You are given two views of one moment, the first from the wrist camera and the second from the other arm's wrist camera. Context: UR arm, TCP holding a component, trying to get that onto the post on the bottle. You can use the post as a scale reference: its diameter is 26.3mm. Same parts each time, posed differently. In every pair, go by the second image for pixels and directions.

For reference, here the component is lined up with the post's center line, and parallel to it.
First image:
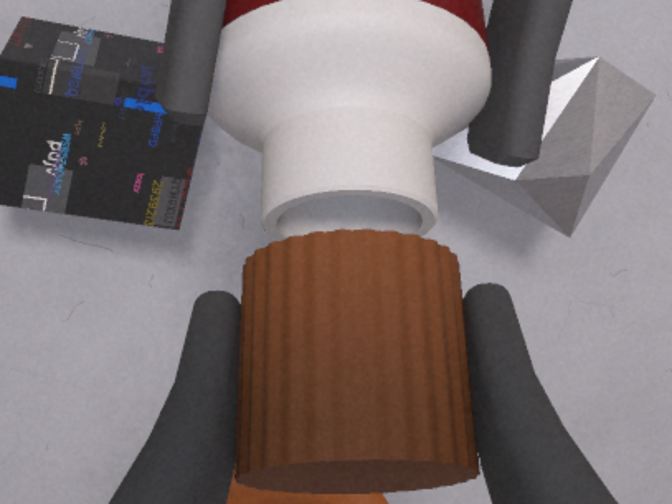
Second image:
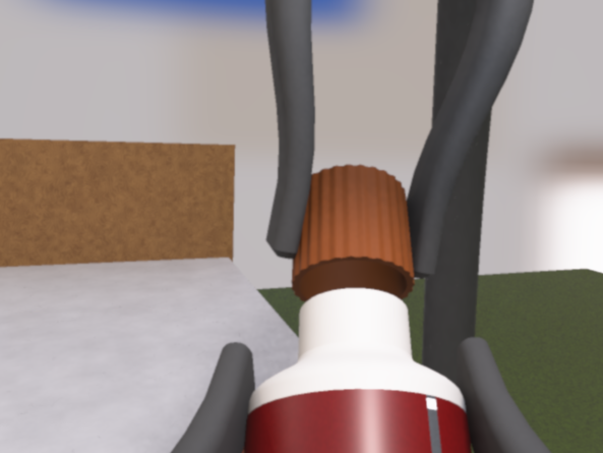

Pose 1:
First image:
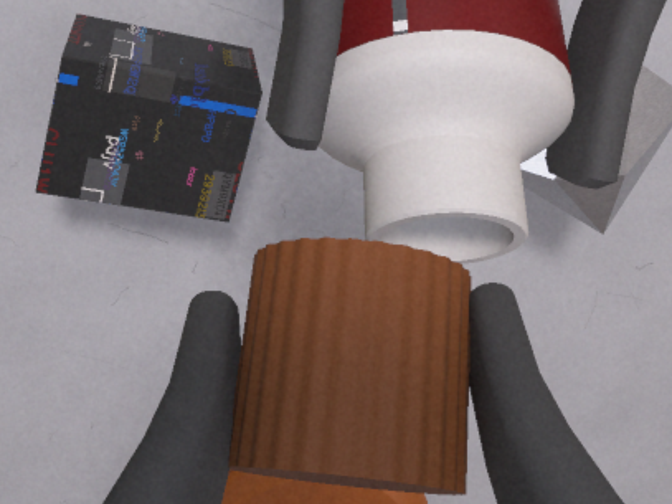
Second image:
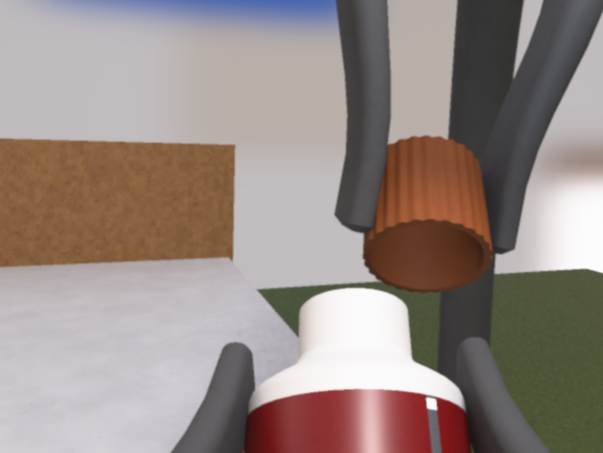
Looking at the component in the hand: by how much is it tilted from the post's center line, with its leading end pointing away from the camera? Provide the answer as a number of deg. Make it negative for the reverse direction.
-6

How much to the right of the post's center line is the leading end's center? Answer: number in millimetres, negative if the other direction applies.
19

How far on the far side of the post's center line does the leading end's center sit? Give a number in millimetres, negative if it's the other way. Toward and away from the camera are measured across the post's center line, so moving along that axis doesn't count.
-8
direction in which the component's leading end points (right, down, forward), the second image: [-0.07, 0.72, -0.69]
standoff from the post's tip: 9 mm

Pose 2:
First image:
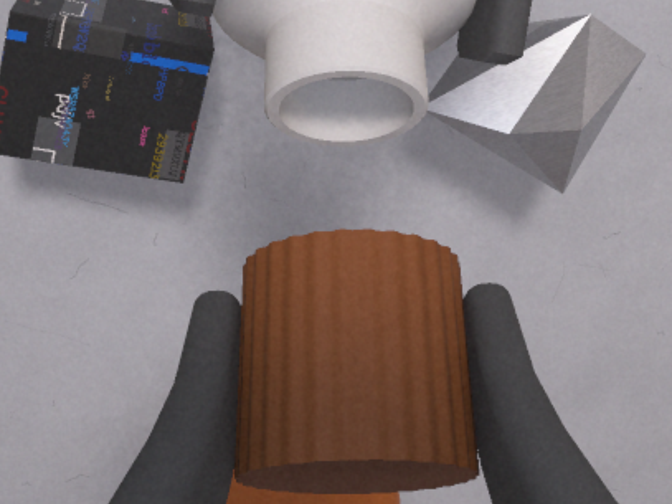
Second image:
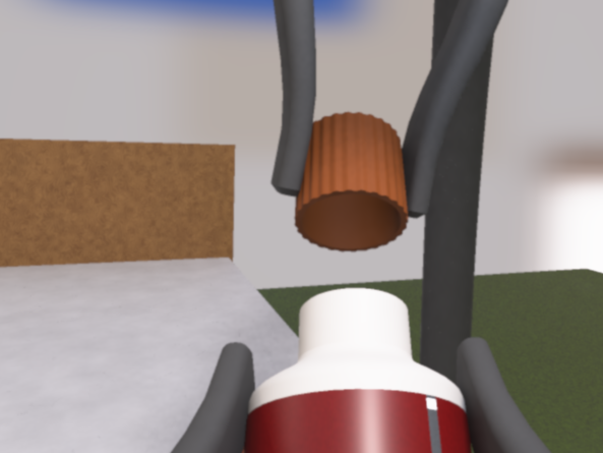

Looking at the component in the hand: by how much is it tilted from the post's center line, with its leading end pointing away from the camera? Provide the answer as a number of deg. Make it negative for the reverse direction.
0

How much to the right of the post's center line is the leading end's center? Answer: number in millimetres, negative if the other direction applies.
0

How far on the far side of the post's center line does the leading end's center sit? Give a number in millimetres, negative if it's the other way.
0
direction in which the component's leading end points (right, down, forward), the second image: [0.01, 0.78, -0.62]
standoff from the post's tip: 25 mm
